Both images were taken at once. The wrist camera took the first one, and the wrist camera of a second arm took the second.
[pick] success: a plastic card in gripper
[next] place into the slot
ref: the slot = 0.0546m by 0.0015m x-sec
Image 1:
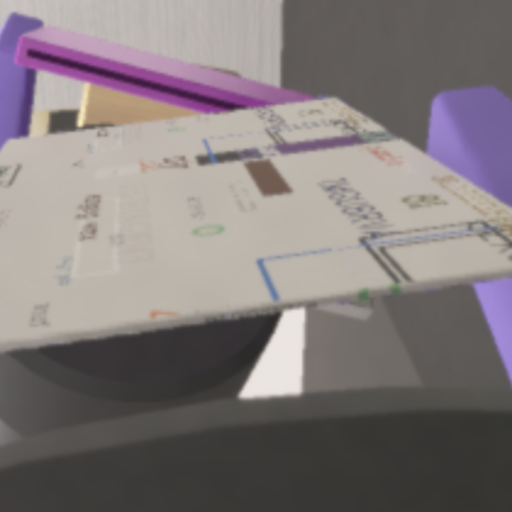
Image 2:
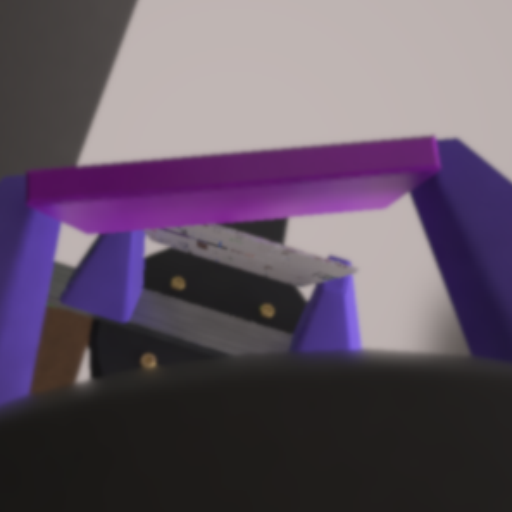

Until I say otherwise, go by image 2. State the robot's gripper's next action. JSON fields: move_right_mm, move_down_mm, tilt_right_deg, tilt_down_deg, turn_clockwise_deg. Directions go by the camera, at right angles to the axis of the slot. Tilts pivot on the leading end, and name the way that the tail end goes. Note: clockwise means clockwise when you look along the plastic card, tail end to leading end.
{"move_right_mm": -0.3, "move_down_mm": -3.3, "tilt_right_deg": 3, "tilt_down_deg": 0, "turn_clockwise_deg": 22}
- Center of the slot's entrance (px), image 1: [178, 92]
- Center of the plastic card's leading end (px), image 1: [173, 121]
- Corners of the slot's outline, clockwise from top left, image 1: [32, 49], [322, 126], [320, 134], [30, 57]
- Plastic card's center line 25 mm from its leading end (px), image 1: [183, 150]
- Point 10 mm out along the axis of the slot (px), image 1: [179, 99]
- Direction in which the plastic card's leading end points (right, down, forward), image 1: [-0.10, -0.22, 0.97]
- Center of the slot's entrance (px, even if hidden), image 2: [235, 209]
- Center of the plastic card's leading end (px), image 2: [237, 233]
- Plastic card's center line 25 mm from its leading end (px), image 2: [233, 245]
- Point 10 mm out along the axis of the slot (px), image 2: [236, 216]
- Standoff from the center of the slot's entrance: 12.3 mm
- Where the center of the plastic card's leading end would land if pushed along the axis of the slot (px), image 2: [237, 225]
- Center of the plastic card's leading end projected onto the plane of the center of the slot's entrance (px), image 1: [174, 110]
